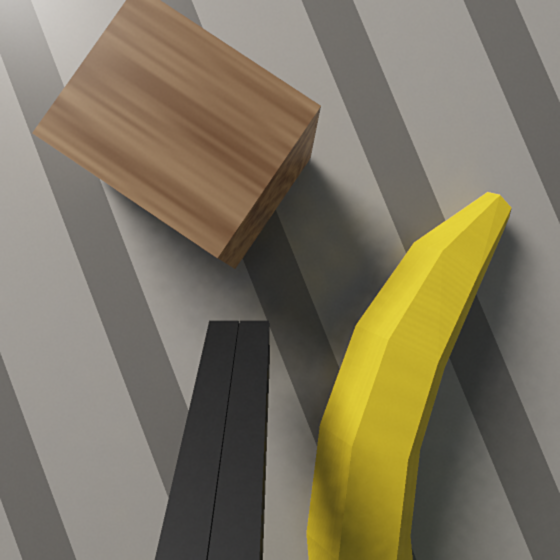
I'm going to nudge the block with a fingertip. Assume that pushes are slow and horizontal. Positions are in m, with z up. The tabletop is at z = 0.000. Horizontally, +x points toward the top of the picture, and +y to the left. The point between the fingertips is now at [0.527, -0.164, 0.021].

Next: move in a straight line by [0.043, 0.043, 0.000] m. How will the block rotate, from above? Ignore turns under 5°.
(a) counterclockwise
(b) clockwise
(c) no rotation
b

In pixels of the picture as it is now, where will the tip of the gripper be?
[67, 157]
